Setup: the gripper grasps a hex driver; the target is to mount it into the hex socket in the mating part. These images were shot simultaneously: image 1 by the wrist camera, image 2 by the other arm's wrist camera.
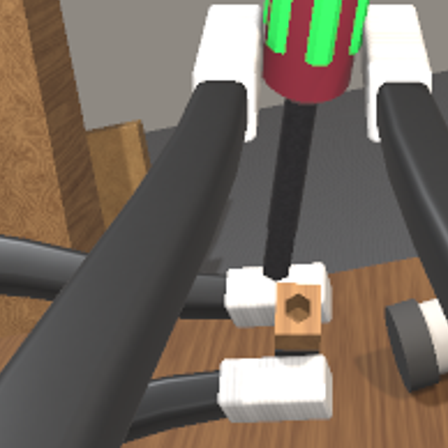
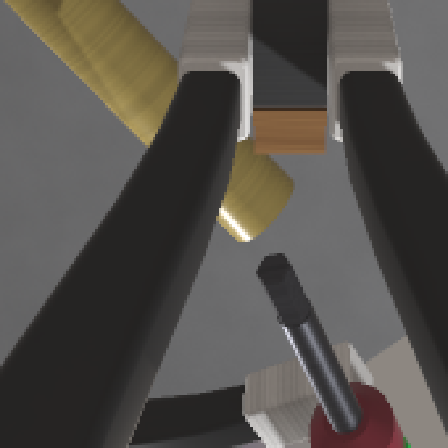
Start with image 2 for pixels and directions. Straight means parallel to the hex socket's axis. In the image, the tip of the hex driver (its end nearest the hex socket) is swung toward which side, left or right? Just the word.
left
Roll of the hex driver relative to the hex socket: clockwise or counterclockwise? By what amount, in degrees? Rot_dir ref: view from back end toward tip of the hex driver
0 degrees
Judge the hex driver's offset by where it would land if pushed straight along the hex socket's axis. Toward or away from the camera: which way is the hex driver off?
Toward the camera
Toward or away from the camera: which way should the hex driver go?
Away from the camera
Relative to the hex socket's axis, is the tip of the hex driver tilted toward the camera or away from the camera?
Toward
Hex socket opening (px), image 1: (298, 308)
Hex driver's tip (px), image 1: (275, 270)
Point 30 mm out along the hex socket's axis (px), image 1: (300, 228)
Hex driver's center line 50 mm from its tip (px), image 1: (313, 20)
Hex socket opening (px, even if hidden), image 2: (289, 130)
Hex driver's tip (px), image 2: (272, 267)
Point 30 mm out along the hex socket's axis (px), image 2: (289, 295)
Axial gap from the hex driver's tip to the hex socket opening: 19.9 mm
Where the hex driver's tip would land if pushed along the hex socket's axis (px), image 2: (271, 153)
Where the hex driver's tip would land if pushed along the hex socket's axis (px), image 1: (275, 321)
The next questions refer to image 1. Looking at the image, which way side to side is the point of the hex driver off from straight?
Left
